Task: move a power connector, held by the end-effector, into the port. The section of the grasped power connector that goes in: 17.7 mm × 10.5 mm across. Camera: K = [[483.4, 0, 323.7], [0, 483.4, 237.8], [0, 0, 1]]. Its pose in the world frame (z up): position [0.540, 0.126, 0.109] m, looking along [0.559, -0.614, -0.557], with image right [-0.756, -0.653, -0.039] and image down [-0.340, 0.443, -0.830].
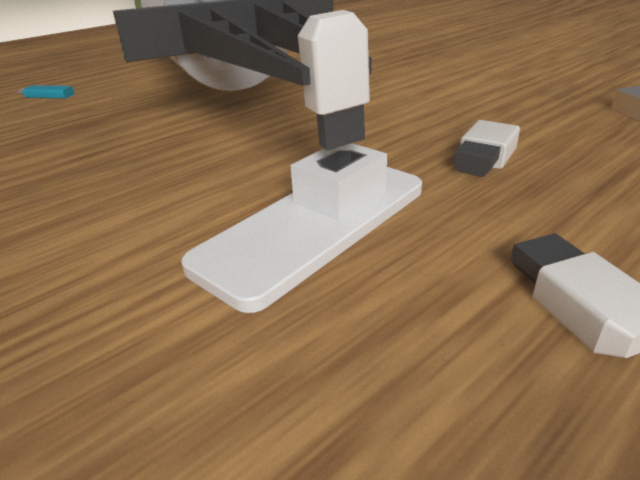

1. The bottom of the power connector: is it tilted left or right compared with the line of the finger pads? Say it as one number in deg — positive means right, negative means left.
3

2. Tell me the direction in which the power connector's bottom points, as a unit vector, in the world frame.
[-0.02, -0.04, -1.00]

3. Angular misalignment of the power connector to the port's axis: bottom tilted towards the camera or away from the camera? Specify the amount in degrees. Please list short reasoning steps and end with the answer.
Bottom at [339, 141]
30 mm back along its center line: [334, 65]
If it were straight, that would be at [338, 65]
The difference has a component of 0.3 px towards the camera
At about 0.7 px/mm, that's 0.3 / 0.7 = 0.4 mm
Its tail end leans asin(0.4 / 30) = 1° that way, so its bottom points away from the camera
Answer: away, 1°

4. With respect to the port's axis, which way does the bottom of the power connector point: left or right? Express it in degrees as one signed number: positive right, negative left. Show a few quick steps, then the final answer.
Bottom at [339, 141]
30 mm back along its center line: [334, 65]
If it were straight, that would be at [338, 65]
The difference has a component of 3.3 px left
At about 2.69 px/mm, that's 3.3 / 2.69 = 1.2 mm
Its tail end leans asin(1.2 / 30) = 2° that way, so its bottom points right
Answer: 2

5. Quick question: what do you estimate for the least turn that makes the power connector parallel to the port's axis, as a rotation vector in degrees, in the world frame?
[2, -1, 0]

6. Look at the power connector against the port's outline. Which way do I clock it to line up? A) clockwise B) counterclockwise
B

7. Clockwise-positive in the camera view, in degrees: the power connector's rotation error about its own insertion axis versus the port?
22°
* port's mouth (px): [339, 159]
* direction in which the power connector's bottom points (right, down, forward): [0.08, 0.82, 0.57]
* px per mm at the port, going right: 2.4

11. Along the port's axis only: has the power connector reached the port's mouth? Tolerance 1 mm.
no
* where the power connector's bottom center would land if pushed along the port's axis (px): [340, 158]
